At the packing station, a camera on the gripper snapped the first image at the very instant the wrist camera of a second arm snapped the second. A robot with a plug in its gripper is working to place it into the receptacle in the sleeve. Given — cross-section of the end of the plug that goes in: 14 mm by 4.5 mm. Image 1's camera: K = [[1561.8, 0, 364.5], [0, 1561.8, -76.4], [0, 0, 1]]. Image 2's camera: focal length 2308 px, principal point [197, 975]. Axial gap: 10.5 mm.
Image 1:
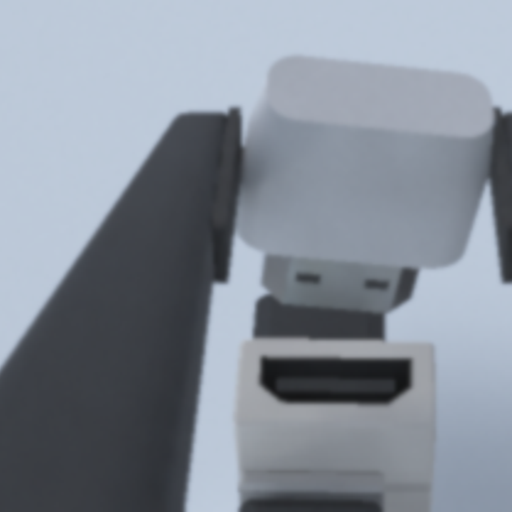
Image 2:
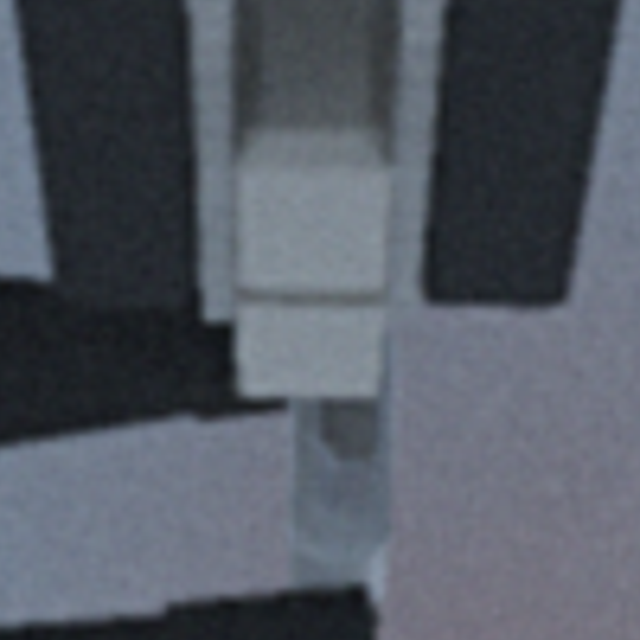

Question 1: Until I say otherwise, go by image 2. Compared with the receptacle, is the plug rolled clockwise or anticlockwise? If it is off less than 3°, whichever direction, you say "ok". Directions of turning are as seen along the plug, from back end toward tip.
ok
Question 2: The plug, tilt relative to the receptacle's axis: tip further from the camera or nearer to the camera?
Nearer
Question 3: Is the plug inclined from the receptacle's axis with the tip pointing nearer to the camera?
Yes
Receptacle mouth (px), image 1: [335, 380]
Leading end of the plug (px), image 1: [336, 289]
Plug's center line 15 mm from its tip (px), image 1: [360, 183]
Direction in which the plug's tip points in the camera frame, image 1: [-0.15, 0.75, 0.64]
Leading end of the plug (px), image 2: [344, 378]
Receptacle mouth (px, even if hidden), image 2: [310, 285]
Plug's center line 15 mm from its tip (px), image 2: [340, 468]
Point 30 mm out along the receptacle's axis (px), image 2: [305, 524]
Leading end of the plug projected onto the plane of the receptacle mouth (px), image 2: [348, 285]
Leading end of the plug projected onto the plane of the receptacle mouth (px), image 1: [337, 356]
